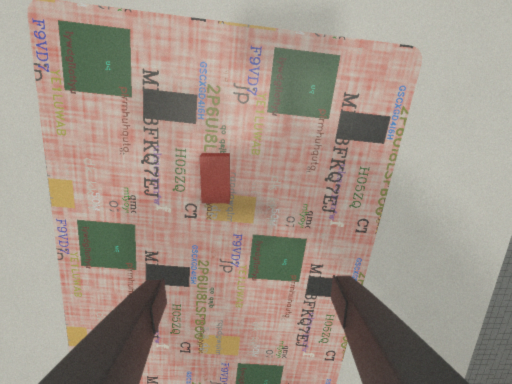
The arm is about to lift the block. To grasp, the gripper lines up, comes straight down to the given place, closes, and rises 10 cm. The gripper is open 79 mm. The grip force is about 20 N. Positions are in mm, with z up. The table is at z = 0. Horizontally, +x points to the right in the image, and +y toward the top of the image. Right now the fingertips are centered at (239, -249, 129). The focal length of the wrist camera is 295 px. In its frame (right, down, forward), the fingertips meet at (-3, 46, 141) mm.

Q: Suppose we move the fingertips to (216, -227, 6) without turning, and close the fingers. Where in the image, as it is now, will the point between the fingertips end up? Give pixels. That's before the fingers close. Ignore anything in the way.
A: (219, 175)

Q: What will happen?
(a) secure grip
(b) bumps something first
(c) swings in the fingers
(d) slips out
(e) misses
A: a
